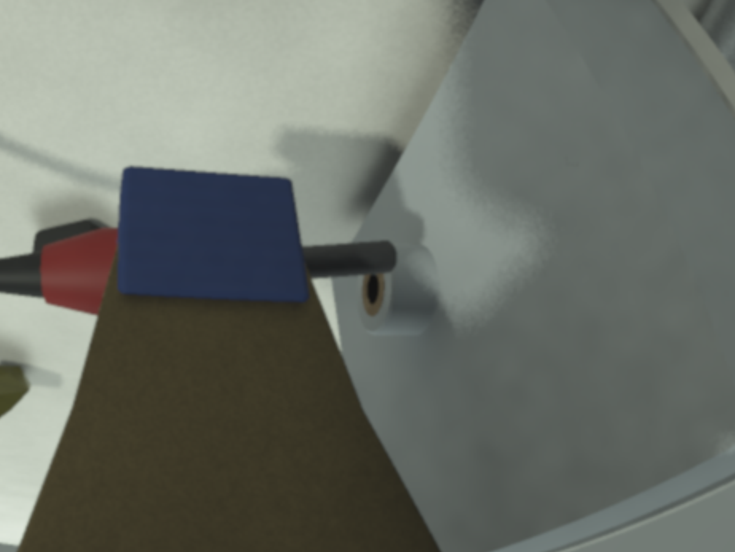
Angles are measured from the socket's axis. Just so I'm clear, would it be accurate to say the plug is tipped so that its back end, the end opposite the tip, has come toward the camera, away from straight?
No

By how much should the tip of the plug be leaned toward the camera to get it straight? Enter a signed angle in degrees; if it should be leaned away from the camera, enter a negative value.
-5°

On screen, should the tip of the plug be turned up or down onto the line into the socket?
down

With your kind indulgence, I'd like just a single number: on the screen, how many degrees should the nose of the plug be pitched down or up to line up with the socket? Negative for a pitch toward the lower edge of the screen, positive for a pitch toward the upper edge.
-7°

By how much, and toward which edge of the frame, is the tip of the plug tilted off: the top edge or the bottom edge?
7° toward the top edge

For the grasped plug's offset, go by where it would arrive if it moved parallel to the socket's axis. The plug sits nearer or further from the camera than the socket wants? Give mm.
Nearer, 10.6 mm.

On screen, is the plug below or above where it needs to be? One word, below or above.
above
